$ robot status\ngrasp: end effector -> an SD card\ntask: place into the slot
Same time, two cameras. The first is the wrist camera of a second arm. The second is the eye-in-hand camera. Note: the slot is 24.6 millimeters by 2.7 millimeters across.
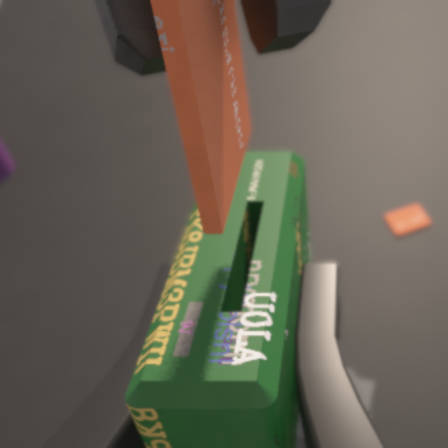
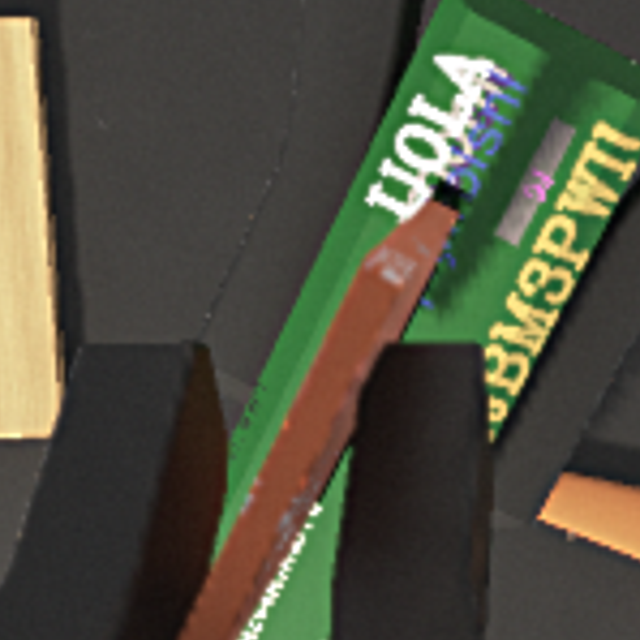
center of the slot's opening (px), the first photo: (244, 249)
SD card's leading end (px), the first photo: (230, 176)
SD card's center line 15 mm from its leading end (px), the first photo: (209, 50)
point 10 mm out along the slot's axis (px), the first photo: (234, 186)
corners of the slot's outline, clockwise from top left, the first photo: (247, 200), (264, 200), (241, 312), (220, 312)
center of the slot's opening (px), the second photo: (378, 344)
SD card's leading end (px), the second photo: (360, 375)
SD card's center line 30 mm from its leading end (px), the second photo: (276, 493)
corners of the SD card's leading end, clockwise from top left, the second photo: (429, 197), (459, 213), (295, 544), (265, 530)
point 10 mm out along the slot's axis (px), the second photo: (359, 371)
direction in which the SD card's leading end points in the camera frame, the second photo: [0.00, -0.26, 0.97]
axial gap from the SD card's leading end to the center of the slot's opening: 11.6 mm
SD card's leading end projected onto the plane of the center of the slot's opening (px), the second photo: (381, 344)
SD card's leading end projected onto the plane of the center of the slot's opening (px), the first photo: (243, 250)
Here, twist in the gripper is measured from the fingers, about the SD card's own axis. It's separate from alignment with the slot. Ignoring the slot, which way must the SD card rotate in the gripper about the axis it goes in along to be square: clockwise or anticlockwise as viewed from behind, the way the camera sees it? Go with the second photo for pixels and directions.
anticlockwise
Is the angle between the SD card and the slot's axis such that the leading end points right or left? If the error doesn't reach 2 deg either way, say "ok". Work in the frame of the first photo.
ok
